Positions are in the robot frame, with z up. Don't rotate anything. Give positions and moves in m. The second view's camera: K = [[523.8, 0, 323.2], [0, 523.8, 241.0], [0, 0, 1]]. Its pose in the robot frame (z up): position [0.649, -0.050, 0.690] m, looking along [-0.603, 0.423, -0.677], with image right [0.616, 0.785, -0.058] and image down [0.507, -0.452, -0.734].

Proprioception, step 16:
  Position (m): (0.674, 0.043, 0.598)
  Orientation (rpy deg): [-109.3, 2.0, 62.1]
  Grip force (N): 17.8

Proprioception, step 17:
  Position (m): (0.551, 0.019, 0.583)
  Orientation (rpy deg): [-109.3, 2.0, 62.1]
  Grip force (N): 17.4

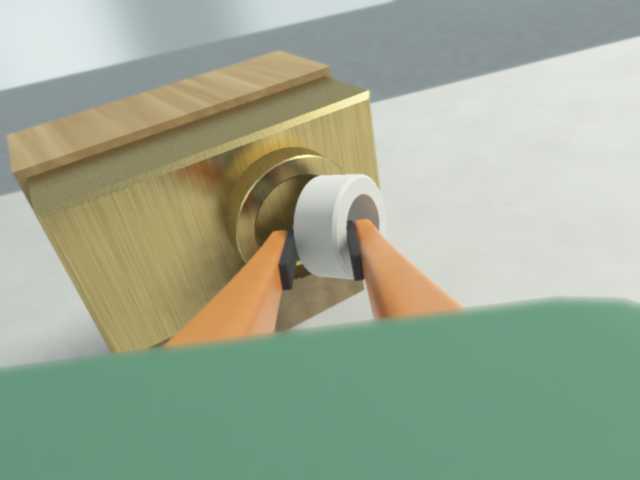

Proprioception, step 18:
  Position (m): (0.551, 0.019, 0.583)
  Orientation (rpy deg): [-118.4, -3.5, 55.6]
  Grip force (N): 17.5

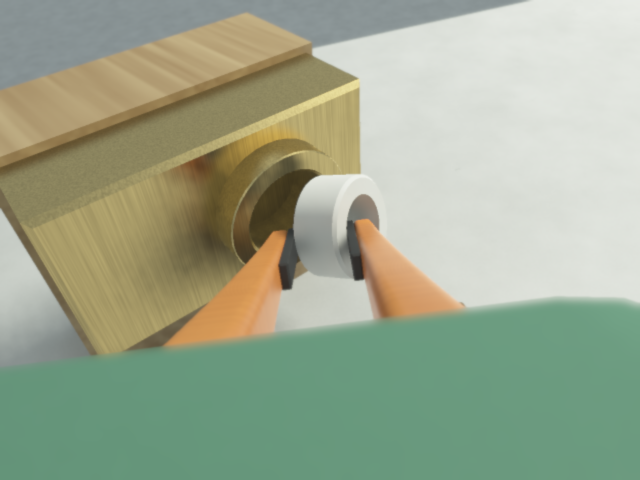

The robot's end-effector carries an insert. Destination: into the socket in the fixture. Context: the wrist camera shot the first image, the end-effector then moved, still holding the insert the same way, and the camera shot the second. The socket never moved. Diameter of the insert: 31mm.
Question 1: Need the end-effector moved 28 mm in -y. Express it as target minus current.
(0.000, -0.028, 0.000)
